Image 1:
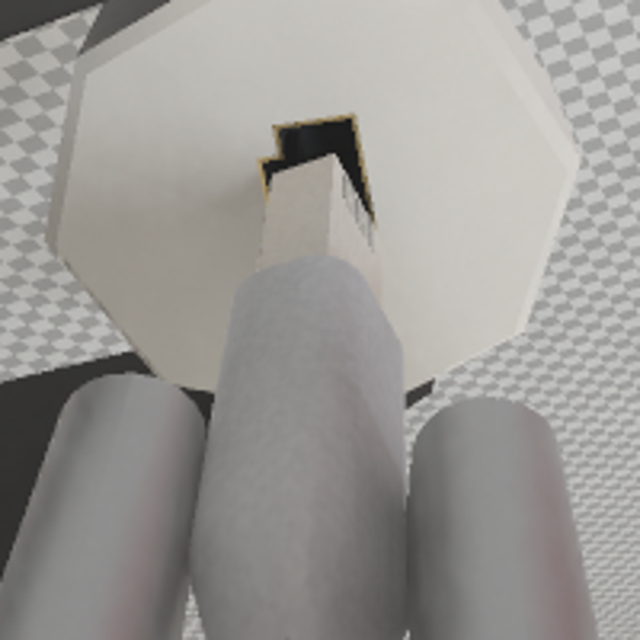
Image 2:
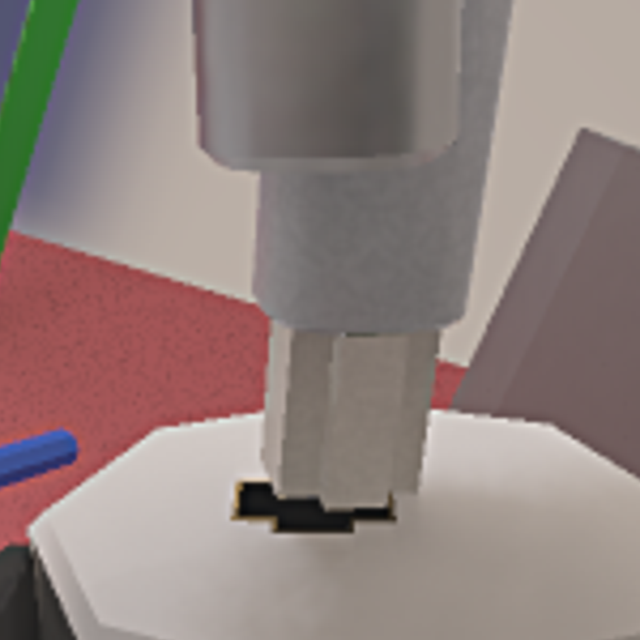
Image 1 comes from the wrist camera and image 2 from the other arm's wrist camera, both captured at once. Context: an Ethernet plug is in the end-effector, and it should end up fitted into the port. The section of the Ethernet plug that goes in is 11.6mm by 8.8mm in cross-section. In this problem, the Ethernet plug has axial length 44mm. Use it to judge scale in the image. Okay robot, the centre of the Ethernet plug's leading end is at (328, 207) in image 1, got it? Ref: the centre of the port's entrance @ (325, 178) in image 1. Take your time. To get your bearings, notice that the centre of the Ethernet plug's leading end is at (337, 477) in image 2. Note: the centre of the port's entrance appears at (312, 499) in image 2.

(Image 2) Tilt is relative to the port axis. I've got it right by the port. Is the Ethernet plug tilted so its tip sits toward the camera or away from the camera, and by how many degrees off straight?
Tip away from the camera, 3°
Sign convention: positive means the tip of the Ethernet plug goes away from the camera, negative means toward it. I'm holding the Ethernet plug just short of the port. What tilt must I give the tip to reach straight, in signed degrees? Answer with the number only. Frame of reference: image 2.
-3
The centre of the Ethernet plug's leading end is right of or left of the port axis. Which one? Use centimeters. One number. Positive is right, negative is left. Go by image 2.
0.20
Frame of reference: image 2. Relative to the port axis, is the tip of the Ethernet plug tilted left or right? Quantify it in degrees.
5° left
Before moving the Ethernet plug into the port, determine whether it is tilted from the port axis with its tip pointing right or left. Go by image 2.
left
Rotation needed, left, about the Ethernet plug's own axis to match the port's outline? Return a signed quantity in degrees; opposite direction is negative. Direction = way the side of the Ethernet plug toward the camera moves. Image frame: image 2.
14
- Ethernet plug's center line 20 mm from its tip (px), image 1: (315, 373)
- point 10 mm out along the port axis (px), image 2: (312, 388)
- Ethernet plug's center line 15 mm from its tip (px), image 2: (356, 306)
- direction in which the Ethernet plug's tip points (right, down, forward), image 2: [-0.01, 0.88, 0.47]
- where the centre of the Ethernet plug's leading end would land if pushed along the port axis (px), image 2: (337, 499)
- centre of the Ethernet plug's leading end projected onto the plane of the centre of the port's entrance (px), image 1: (328, 195)
